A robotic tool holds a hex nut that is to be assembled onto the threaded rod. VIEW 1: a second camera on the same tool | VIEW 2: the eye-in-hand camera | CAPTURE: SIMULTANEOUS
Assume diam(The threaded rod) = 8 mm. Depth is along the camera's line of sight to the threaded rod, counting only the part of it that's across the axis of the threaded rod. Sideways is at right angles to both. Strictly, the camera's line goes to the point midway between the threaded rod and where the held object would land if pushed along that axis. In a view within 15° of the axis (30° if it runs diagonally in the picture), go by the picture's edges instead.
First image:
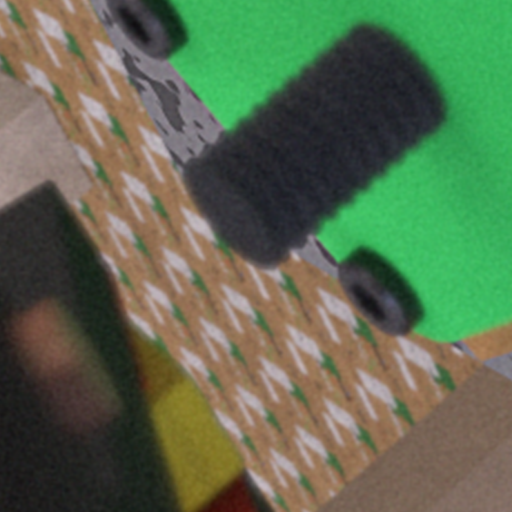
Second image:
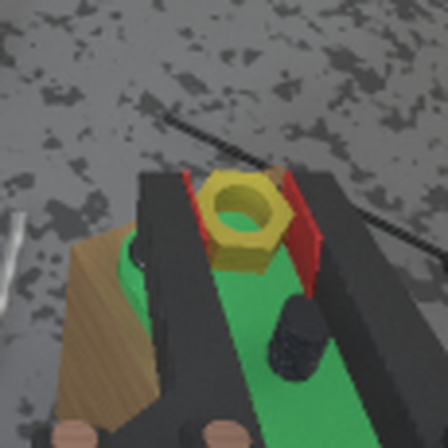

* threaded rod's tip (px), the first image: [227, 218]
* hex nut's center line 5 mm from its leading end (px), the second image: [240, 215]
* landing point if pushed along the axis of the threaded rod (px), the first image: [237, 324]
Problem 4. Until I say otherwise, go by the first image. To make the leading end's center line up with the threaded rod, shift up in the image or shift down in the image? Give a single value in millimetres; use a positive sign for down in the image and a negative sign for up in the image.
-5.1
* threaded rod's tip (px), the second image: [309, 314]
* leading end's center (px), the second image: [234, 235]
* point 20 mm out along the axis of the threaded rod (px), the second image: [342, 236]
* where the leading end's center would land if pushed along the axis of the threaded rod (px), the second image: [228, 257]
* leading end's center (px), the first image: [165, 386]
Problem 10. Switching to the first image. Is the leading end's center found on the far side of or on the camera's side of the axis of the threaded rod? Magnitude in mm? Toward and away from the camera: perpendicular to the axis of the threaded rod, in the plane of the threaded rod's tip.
13.1 mm to the far side
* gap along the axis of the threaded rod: 6.0 mm
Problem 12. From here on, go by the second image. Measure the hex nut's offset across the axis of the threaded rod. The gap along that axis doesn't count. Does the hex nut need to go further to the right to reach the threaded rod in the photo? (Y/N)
Y
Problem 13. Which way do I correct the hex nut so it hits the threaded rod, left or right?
right
